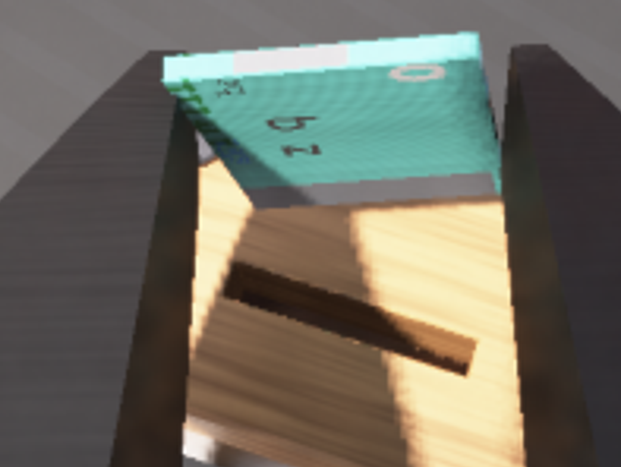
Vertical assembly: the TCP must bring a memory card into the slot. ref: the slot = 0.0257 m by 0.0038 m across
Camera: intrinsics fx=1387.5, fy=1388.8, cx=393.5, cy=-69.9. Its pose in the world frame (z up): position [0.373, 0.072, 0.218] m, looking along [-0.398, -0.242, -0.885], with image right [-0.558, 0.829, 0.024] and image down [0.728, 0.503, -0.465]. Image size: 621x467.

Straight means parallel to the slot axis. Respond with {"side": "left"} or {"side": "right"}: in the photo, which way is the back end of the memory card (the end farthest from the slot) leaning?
{"side": "left"}
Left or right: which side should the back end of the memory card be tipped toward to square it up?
Right
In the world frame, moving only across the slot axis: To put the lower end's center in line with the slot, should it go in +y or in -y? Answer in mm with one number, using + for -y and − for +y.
-2.8
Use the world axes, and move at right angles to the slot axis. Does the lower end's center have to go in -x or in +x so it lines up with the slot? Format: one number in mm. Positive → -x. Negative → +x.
-9.2
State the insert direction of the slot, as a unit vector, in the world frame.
[0.00, 0.00, -1.00]
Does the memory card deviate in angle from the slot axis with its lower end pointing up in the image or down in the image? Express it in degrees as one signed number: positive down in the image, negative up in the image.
1.1
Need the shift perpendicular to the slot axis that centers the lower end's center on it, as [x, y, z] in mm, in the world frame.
[9.2, 2.8, 0.0]
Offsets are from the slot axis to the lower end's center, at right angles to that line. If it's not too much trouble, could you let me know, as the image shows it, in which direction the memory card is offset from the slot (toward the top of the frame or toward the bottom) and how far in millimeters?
Toward the top of the frame, 9.2 mm
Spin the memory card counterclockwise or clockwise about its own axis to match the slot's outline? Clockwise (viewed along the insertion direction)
clockwise
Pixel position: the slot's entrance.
(349, 317)
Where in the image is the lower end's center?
(379, 191)
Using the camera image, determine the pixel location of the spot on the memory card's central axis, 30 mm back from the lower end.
(323, 67)
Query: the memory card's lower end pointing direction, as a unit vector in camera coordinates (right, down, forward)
[0.13, 0.48, 0.87]
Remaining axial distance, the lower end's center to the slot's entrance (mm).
Unclear from nearly end-on: about 6 to 21 mm. A look from the side would settle it.
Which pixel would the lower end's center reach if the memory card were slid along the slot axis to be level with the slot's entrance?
(378, 226)
